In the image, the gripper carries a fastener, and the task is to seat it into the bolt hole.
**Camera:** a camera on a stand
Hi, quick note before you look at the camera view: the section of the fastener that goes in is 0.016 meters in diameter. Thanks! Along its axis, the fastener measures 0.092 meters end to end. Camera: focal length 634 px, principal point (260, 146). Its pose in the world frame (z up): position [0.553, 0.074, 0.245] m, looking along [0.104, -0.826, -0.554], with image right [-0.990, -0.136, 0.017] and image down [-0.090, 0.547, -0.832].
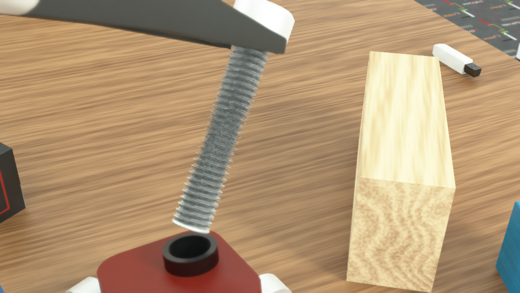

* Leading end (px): (190, 227)
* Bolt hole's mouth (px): (189, 246)
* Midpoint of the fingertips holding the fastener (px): (254, 44)
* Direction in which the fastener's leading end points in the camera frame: [-0.33, 0.95, -0.02]
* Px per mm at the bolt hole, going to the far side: 1.3
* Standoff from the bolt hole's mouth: 9.6 mm
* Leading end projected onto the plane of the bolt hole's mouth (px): (193, 248)

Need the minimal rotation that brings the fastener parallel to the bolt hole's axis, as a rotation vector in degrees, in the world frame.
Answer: [-27, 20, 6]

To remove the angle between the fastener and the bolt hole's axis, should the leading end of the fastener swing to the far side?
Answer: Yes

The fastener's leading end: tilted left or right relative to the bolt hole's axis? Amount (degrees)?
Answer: Left, 27.1°

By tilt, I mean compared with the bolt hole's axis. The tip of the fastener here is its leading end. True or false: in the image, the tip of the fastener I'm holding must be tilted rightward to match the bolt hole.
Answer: True

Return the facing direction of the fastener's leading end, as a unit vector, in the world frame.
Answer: [0.24, 0.57, -0.78]

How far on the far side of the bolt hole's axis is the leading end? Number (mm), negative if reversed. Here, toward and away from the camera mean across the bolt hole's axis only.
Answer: -1.5

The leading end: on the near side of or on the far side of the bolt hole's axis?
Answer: Near side

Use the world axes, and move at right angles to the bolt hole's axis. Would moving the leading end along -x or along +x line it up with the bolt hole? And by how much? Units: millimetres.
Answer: +x, 1.7 mm
